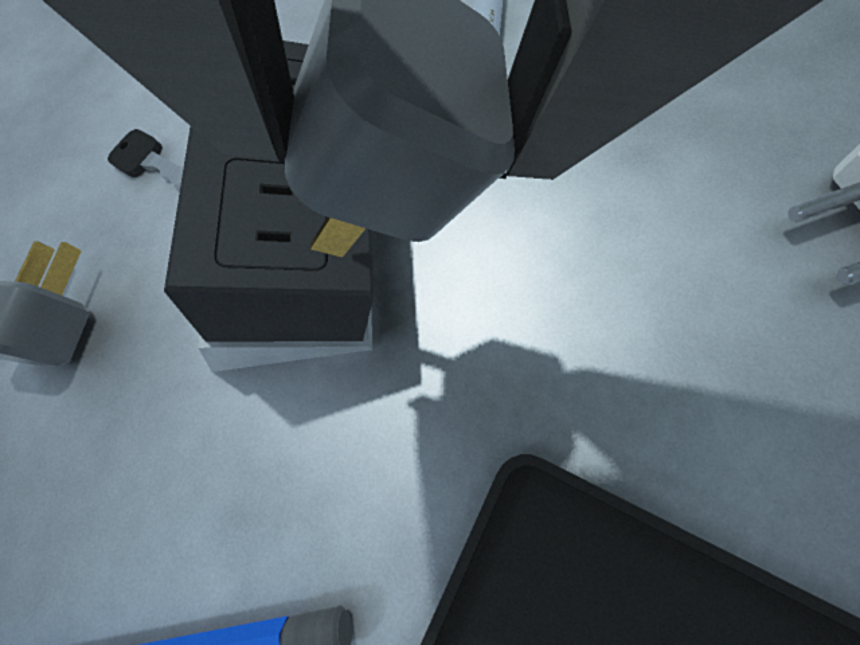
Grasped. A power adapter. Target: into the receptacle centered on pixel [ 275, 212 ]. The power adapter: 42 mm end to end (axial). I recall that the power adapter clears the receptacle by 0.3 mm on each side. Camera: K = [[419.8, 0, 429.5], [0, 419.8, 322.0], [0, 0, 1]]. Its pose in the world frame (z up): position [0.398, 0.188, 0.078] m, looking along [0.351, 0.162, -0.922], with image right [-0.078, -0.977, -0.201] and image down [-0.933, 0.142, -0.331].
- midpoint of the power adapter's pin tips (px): (328, 222)
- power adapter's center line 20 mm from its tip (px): (368, 161)
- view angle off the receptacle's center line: 35.5°
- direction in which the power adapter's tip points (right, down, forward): [-0.52, 0.31, 0.80]
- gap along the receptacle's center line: 12.6 mm
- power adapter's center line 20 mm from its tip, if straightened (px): (329, 149)
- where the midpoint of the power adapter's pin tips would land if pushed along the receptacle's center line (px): (328, 254)
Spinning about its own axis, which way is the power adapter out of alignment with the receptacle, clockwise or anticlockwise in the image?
It's out clockwise.
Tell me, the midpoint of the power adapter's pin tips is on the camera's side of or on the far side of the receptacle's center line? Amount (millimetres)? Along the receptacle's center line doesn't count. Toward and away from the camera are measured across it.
11.7 mm to the camera's side
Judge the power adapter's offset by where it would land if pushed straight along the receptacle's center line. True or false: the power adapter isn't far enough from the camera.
True
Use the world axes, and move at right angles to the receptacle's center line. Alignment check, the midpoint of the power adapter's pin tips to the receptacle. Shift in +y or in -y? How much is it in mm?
10.8 mm +y
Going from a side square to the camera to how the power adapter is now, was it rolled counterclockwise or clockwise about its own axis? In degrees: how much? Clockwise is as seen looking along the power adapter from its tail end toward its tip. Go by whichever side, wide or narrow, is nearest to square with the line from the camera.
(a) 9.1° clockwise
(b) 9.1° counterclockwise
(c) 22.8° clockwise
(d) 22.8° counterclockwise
d
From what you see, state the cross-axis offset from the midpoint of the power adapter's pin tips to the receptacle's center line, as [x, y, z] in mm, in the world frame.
[10.4, 10.8, 4.9]
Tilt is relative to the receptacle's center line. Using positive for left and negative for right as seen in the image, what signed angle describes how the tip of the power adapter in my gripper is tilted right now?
17.7°
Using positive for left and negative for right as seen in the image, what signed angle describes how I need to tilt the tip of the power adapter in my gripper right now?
-17.7°
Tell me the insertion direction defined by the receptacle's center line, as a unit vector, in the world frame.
[0.00, 0.41, -0.91]
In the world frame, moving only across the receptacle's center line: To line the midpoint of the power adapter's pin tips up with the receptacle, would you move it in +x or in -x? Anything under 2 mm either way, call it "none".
+x
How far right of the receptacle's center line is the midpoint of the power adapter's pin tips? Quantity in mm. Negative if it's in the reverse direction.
10.6
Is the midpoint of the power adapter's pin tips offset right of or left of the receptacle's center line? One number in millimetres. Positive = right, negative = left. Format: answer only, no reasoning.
10.6
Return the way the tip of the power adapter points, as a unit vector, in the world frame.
[0.04, 0.68, -0.74]
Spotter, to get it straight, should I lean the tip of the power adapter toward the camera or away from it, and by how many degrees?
Toward the camera, 4.3°
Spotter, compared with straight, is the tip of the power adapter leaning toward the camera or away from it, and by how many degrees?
Away from the camera, 4.3°
